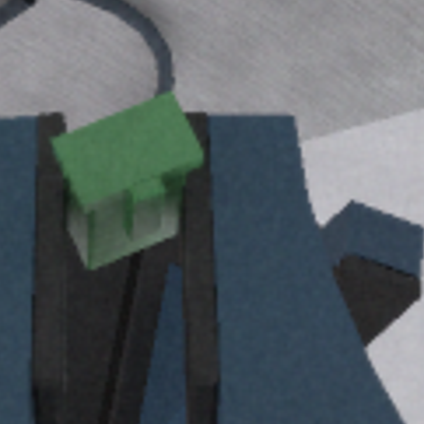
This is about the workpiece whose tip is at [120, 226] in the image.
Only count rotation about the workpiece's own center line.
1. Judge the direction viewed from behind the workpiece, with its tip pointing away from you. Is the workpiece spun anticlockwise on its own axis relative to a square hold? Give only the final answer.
Yes
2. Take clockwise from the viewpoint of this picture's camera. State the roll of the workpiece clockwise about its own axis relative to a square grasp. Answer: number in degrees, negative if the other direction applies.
-24
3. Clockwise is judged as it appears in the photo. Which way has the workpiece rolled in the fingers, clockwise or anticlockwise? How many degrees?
Anticlockwise, 24°
